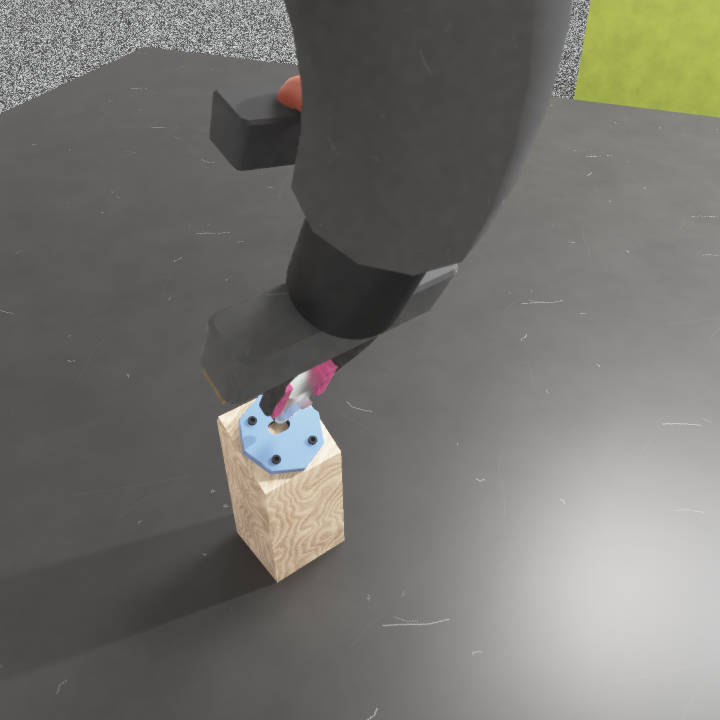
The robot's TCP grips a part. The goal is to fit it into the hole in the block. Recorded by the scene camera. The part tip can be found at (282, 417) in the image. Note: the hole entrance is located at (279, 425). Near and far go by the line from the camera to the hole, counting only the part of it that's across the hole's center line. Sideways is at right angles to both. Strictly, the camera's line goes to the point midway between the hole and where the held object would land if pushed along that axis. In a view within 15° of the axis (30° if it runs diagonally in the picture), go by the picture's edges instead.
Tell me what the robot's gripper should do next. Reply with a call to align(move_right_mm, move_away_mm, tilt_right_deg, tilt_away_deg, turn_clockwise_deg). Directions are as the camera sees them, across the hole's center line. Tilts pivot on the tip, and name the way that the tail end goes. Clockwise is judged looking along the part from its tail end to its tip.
align(0.2, 0.2, 0, 0, 6)
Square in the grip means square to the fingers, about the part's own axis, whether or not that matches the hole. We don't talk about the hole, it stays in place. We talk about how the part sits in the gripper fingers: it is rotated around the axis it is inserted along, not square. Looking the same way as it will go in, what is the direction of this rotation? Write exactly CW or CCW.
CCW
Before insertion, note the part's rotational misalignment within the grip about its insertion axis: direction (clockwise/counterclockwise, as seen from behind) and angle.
Counterclockwise, 6°
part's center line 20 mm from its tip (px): (289, 404)
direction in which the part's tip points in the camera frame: [-0.28, 0.45, 0.85]
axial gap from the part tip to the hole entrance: 12.8 mm
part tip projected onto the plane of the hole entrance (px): (278, 425)
